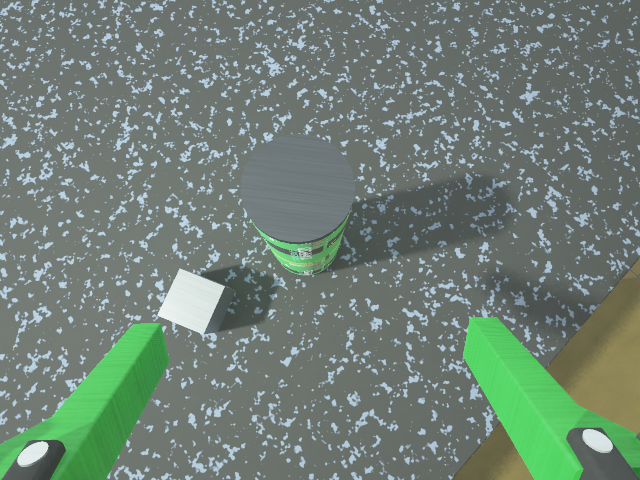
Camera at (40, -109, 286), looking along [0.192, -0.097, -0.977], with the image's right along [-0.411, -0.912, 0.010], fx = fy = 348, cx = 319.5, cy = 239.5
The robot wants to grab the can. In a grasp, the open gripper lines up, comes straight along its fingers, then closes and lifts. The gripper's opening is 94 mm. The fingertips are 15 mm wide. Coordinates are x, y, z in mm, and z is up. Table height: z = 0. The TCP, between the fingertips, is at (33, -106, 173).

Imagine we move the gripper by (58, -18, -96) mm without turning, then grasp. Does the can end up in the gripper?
Yes
